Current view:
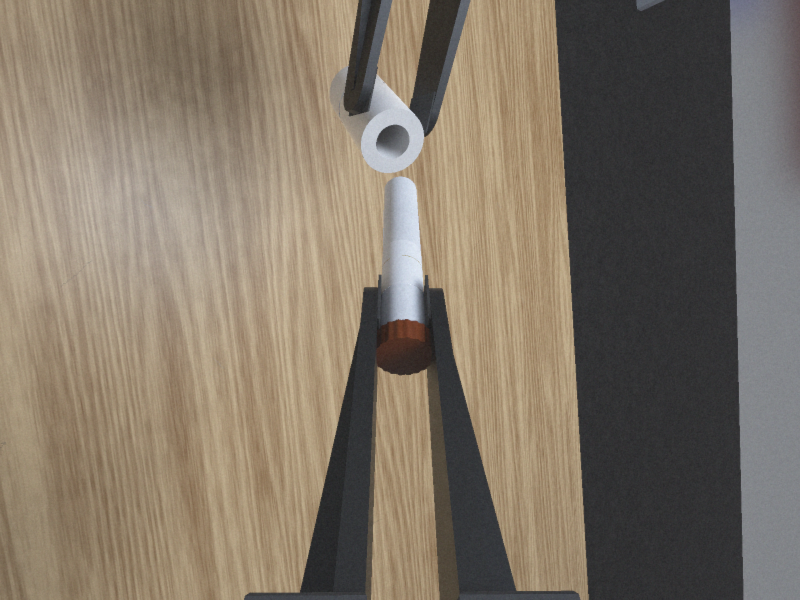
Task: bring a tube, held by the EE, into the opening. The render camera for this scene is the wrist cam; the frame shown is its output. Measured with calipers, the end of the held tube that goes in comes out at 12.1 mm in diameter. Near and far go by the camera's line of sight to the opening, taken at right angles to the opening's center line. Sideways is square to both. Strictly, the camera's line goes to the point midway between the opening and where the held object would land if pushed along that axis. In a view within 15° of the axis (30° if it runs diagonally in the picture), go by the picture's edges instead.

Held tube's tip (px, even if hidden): [400, 189]
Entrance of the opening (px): [393, 142]
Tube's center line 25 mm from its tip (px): [401, 228]
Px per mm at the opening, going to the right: 2.5
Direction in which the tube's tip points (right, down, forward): [-0.01, -0.69, 0.72]
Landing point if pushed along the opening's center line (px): [380, 159]
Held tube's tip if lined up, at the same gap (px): [414, 170]

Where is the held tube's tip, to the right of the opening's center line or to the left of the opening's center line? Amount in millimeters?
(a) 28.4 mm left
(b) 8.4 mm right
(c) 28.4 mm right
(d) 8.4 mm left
d

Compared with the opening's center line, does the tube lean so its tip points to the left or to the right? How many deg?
Right, 16°

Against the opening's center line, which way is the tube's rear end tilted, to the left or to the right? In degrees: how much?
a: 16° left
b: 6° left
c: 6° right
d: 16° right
a

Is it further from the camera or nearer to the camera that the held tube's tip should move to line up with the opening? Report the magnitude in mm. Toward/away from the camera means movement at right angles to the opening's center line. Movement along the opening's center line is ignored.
Nearer, 2.8 mm

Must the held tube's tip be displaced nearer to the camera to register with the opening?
Yes
